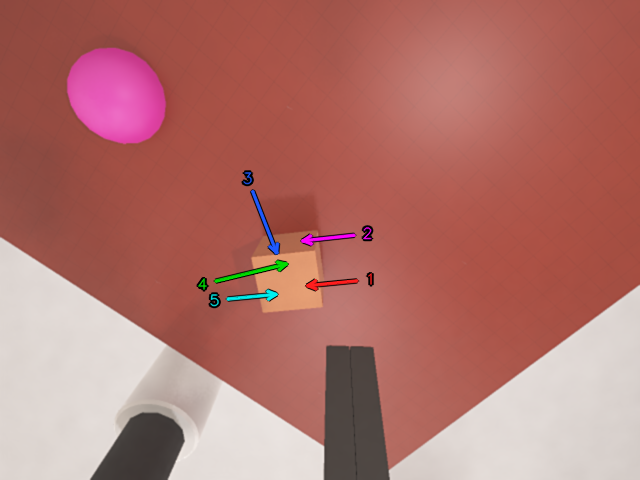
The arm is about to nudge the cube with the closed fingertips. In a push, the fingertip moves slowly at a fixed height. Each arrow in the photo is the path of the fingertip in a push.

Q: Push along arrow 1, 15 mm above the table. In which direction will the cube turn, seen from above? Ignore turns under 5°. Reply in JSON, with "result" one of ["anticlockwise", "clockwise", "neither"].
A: {"result": "clockwise"}
